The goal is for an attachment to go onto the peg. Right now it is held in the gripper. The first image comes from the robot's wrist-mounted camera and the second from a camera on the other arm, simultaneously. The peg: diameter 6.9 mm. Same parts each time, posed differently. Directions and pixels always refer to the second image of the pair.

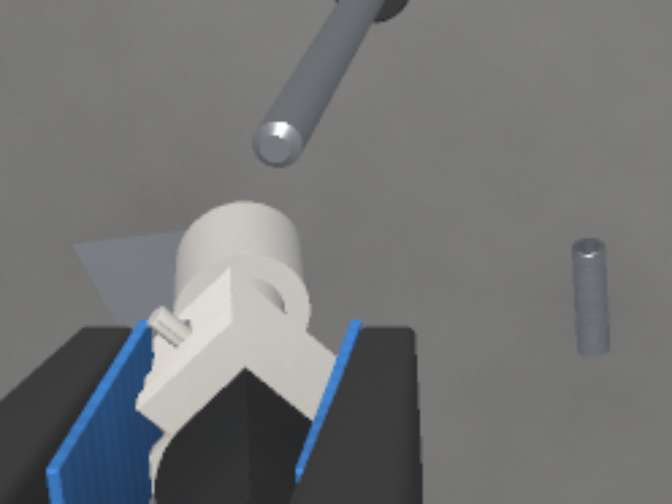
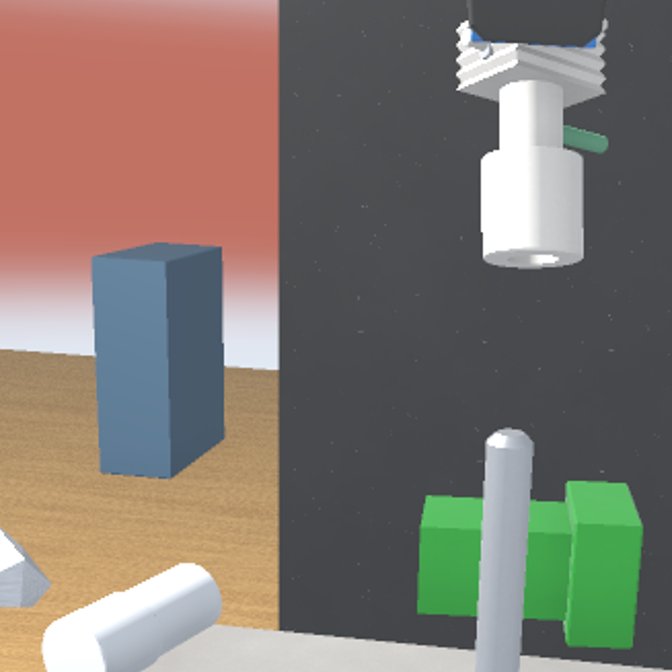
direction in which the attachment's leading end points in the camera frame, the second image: [0.01, 1.00, -0.05]
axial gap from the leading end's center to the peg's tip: 25.0 mm

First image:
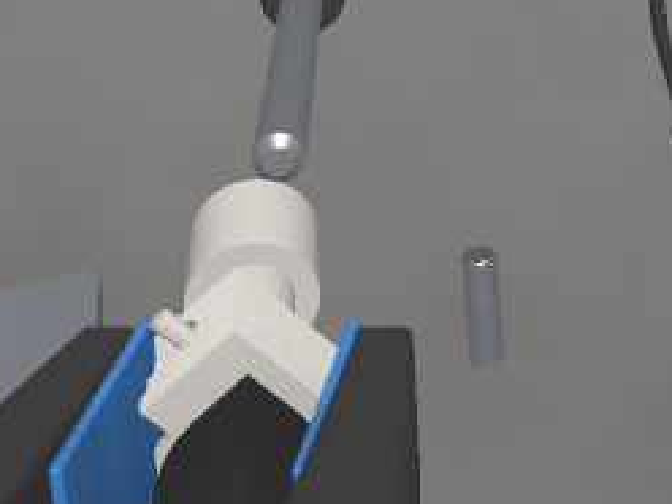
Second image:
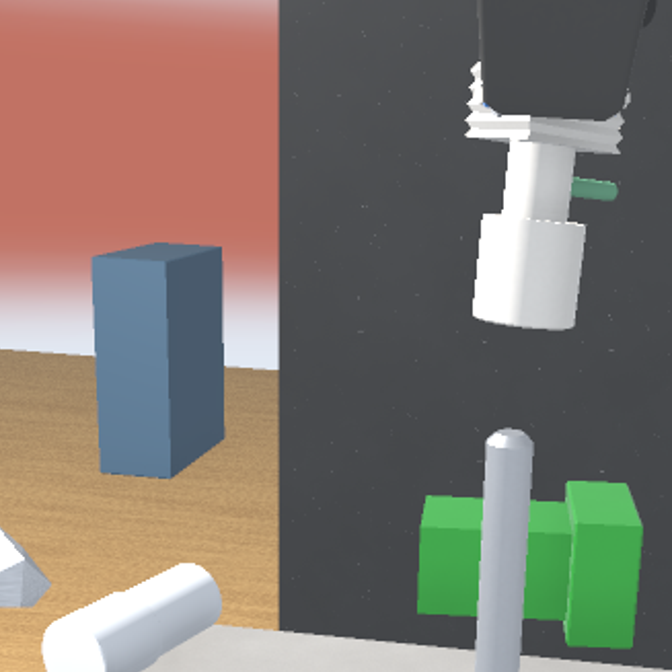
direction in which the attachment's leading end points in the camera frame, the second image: [-0.11, 0.98, 0.19]
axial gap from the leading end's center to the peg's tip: 16.7 mm

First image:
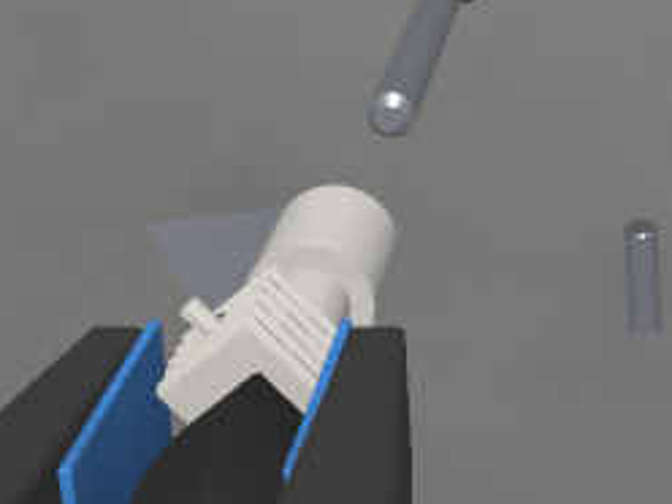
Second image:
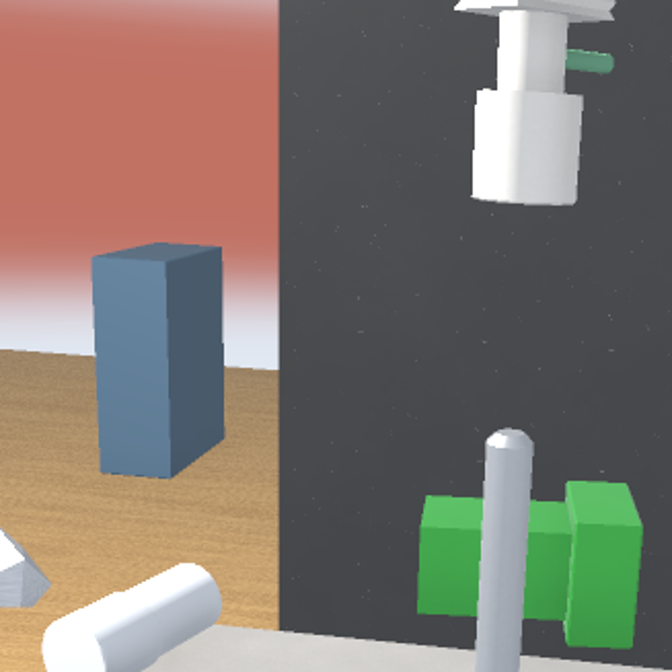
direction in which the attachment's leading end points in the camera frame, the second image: [-0.05, 0.97, 0.25]
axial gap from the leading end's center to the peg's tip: 33.3 mm

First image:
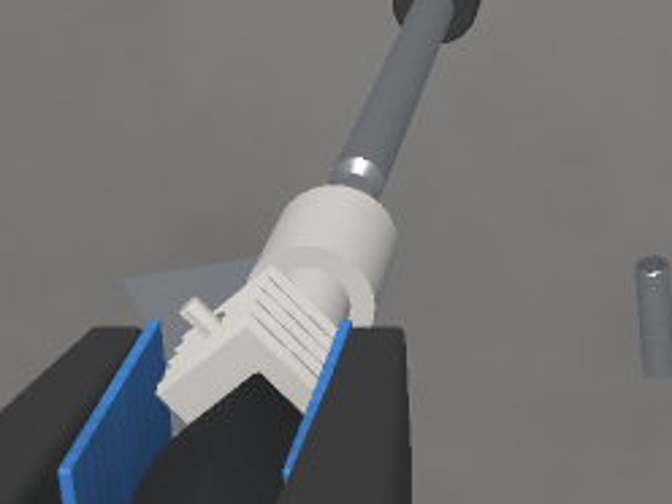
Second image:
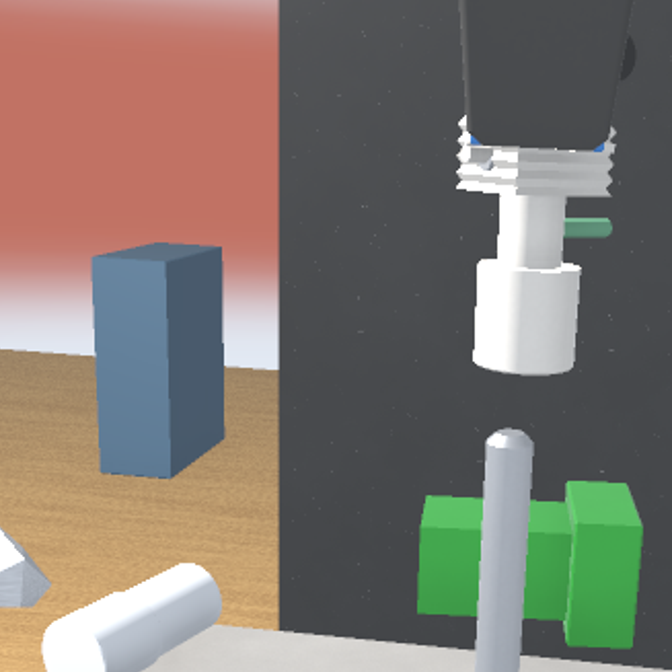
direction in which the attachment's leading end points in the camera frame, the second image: [-0.05, 0.97, 0.25]
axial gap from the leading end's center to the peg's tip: 10.3 mm
